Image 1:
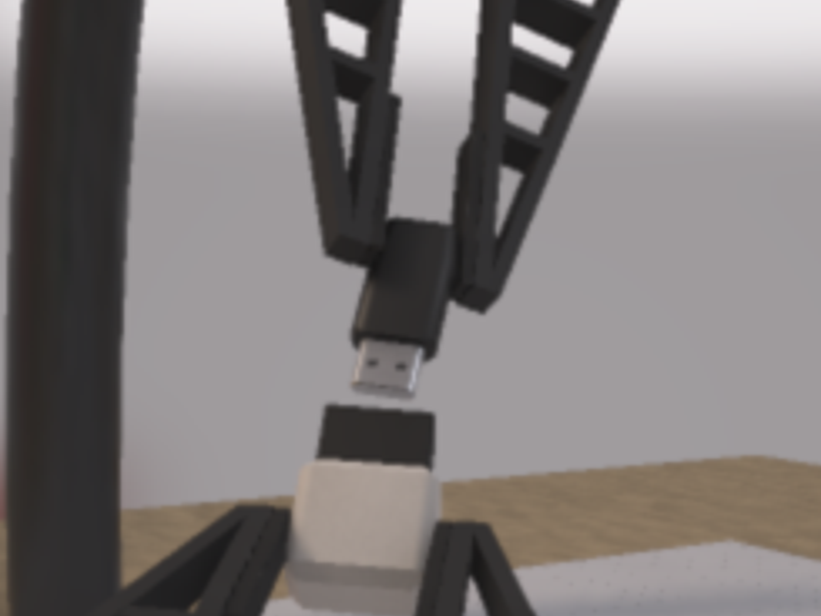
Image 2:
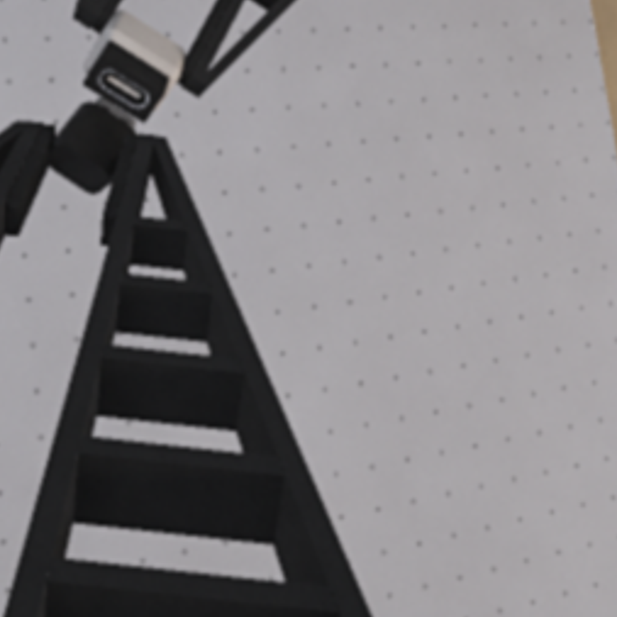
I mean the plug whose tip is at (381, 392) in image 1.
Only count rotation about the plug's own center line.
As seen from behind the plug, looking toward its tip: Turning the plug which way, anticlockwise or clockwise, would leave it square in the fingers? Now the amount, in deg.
28° anticlockwise

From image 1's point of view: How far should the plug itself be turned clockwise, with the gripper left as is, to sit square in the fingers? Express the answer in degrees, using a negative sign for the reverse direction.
28

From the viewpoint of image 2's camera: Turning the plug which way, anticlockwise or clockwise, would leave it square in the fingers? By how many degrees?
28° anticlockwise
